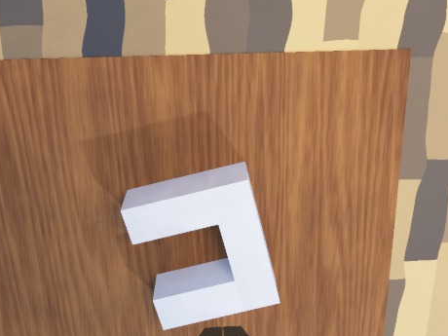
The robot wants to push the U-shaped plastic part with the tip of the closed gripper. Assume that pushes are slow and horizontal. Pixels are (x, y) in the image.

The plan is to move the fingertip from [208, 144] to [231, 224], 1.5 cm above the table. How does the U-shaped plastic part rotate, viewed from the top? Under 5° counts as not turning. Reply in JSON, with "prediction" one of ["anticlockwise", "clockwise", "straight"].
{"prediction": "clockwise"}
